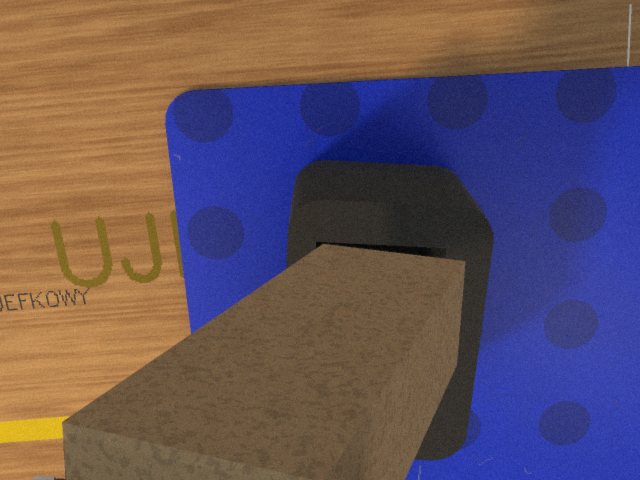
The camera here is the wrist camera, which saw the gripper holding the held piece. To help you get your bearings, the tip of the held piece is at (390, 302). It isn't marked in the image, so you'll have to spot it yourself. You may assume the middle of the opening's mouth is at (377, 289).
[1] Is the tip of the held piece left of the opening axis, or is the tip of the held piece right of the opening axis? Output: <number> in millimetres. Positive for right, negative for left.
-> 3
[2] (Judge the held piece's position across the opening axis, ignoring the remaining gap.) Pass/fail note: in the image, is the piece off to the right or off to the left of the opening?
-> Off to the right
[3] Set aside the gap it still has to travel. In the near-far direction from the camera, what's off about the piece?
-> It's too near the camera.
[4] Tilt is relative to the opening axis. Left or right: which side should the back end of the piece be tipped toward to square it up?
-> Right
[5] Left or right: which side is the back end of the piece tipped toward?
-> Left
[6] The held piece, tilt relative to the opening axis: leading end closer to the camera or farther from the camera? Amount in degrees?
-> 10° farther
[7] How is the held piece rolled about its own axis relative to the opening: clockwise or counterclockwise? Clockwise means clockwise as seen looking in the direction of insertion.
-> Counterclockwise
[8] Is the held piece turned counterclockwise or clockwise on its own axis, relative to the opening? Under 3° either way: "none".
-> none
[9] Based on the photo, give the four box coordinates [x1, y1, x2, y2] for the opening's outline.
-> [311, 241, 446, 335]
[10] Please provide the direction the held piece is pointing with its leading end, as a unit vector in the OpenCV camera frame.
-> [0.34, -0.22, 0.91]
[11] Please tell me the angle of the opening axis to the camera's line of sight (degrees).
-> 24
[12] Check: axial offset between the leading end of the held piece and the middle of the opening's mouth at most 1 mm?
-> No
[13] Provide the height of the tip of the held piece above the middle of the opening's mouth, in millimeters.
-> 26
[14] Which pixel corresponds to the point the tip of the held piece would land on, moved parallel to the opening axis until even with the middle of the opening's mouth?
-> (382, 265)
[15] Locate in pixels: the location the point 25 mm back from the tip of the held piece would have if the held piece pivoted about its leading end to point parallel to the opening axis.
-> (399, 346)
